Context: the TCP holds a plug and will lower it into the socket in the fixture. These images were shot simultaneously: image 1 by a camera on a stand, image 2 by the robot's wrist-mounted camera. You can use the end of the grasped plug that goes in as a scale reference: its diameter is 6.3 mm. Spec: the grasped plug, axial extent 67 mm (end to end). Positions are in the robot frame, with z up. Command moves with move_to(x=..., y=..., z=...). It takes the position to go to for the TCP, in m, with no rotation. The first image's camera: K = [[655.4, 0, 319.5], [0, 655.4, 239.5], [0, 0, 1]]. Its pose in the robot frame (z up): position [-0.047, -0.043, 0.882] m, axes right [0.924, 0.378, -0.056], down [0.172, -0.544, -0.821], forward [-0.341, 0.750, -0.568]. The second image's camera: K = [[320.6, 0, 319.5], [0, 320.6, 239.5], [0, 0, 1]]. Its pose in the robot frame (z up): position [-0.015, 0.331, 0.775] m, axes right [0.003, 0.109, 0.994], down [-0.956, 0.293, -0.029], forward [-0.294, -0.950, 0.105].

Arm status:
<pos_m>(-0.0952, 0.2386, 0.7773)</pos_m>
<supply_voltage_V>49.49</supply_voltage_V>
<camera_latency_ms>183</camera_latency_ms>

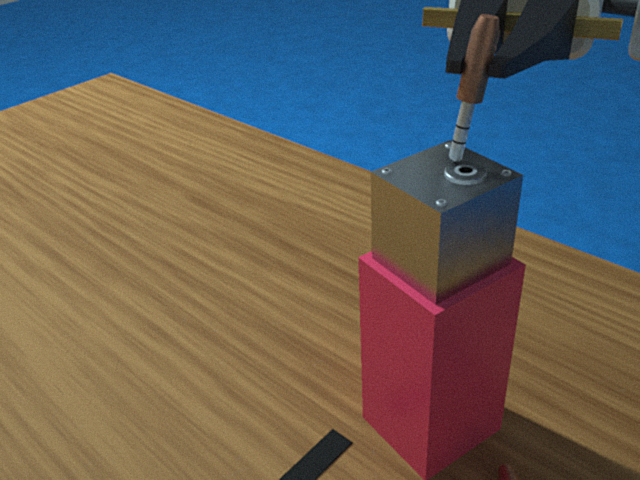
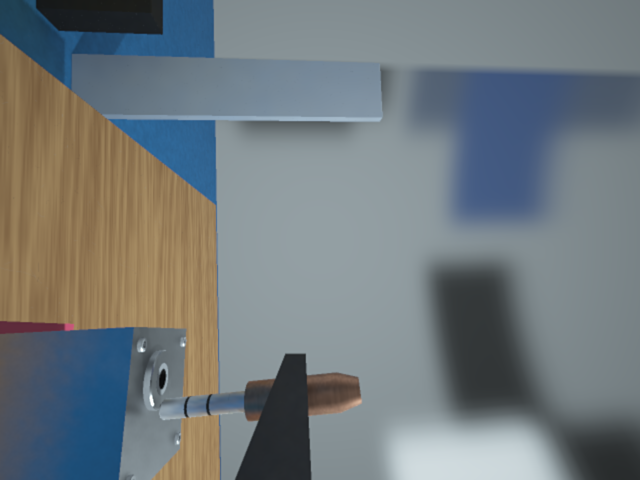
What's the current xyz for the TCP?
(-0.0952, 0.2386, 0.7773)
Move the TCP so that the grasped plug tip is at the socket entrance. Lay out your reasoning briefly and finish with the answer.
Now at (-0.0952, 0.2386, 0.7773)
Move by (0.0067, -0.0068, -0.0014)
x: -0.0952 + 0.0067 = -0.0885
y: 0.2386 - 0.0068 = 0.2318
z: 0.7773 - 0.0014 = 0.7759
Answer: move_to(x=-0.0885, y=0.2318, z=0.7759)
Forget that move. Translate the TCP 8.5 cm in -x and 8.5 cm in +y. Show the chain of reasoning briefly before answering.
Now at (-0.0952, 0.2386, 0.7773)
Move by (-0.0850, 0.0850, 0.0000)
x: -0.0952 - 0.0850 = -0.1802
y: 0.2386 + 0.0850 = 0.3236
z: 0.7773 + 0.0000 = 0.7773
Answer: move_to(x=-0.1802, y=0.3236, z=0.7773)
